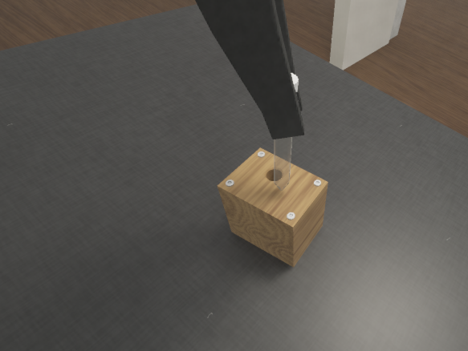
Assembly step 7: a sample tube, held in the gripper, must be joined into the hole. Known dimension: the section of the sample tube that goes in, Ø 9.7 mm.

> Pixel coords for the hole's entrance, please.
(274, 174)

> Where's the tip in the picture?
(281, 189)

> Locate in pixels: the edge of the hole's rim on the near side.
(274, 180)

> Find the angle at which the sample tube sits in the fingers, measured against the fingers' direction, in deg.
14

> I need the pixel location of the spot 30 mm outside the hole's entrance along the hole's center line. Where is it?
(271, 144)

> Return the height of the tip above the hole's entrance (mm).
3.6

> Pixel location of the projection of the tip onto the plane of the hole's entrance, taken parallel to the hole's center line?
(281, 192)

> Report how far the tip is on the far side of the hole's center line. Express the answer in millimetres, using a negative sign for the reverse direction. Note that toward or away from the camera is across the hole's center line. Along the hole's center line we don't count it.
-16.2

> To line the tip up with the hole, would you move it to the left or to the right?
left

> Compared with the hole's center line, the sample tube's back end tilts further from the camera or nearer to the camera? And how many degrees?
1° further

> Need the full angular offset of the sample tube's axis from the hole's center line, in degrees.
3
